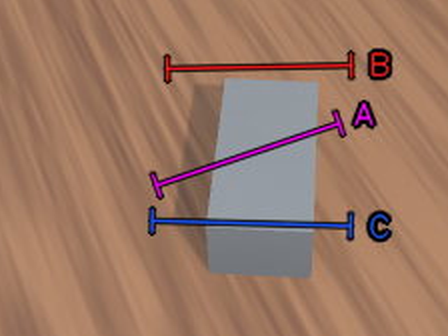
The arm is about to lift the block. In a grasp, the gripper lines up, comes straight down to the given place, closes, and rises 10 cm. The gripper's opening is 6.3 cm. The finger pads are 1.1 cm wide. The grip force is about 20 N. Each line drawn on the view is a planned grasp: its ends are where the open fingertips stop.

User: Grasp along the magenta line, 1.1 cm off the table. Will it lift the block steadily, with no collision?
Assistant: Yes
